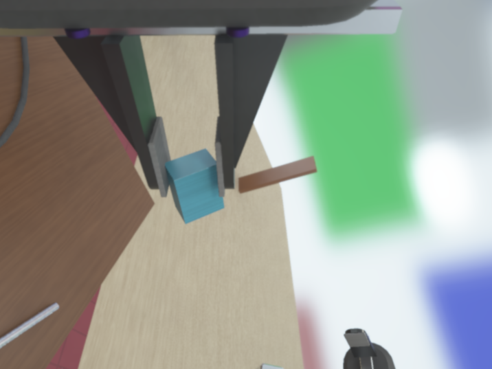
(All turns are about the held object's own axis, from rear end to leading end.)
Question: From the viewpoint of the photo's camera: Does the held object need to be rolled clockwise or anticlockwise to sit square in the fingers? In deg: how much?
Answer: clockwise, 28 degrees
